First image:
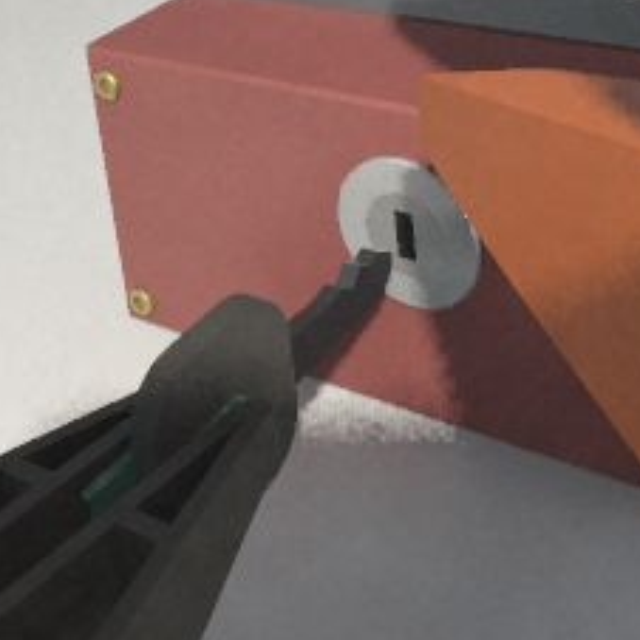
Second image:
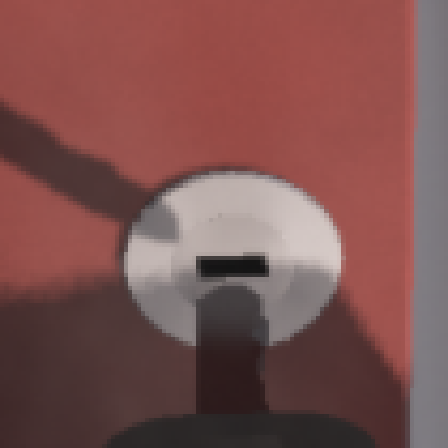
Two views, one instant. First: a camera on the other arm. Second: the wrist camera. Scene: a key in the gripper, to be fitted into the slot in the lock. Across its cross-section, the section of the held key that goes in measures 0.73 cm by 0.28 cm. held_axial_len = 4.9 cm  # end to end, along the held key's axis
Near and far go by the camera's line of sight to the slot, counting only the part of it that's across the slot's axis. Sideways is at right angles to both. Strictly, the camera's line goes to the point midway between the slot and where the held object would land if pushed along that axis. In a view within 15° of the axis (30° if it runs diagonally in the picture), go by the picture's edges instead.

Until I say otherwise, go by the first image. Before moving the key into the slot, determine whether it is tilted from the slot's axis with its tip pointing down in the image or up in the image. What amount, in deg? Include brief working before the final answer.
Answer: Tip at (383, 257)
30 mm back along its center line: (253, 386)
If it were straight, that would be at (252, 386)
The difference has a component of 0.6 px down in the image
At about 8.6 px/mm, that's 0.6 / 8.6 = 0.1 mm
Its back end leans asin(0.1 / 30) = 0° that way
Answer: 0°

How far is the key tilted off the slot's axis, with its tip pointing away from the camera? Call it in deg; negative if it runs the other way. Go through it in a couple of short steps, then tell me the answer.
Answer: Tip at (383, 257)
30 mm back along its center line: (253, 386)
If it were straight, that would be at (252, 386)
The difference has a component of 0.1 px closer to the camera
At about 5.27 px/mm, that's 0.1 / 5.27 = 0.0 mm
Its back end leans asin(0.0 / 30) = 0° that way
Answer: 0
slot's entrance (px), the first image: (405, 235)
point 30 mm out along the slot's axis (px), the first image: (282, 357)
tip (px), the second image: (233, 294)
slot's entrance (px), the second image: (232, 266)
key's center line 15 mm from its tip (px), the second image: (235, 373)
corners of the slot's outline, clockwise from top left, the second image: (196, 256), (267, 253), (268, 276), (197, 278)
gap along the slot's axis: 6.0 mm
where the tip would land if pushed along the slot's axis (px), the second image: (232, 266)
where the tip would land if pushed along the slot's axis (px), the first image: (405, 236)
